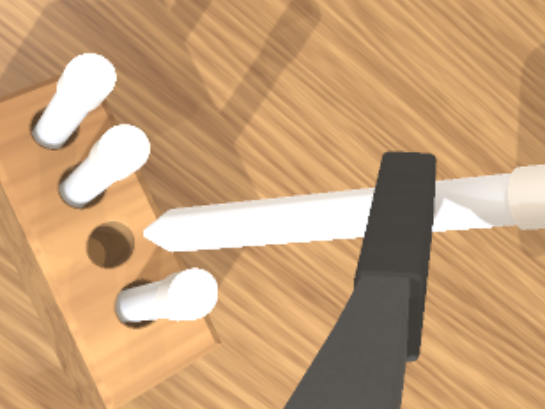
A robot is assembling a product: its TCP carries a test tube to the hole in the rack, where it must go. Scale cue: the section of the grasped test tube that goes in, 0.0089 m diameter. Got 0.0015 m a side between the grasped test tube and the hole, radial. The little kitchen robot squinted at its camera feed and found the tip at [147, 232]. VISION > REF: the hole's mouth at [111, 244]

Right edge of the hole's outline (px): [134, 245]
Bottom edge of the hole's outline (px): [108, 267]
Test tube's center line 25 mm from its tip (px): [235, 224]
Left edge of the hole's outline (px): [87, 242]
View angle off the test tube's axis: 43°
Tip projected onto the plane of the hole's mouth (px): [100, 254]
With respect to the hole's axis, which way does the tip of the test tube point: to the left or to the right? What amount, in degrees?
Left, 31°
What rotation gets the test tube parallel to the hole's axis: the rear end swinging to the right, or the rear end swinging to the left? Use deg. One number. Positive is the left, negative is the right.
31
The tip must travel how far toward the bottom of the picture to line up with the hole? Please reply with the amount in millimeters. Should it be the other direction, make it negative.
-2.8
